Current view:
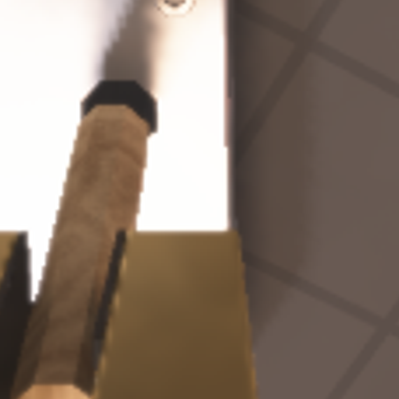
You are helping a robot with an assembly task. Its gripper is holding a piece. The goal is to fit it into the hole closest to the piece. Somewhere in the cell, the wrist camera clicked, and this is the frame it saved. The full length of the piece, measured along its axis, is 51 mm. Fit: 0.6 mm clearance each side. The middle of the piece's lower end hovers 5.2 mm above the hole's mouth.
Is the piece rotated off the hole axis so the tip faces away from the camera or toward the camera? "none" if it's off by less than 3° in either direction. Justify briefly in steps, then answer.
If it were straight, the piece would be seen about 27° from end-on
It's seen about 27° from end-on
Its back end leans 27 - 27 = 0°
Answer: none
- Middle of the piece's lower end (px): [113, 137]
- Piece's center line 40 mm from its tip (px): [72, 345]
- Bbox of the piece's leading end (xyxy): [78, 105, 148, 168]
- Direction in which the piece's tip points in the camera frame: [0.00, -0.49, 0.87]
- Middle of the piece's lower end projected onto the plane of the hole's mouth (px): [117, 116]
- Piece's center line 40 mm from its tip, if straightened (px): [72, 344]
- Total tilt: 0°
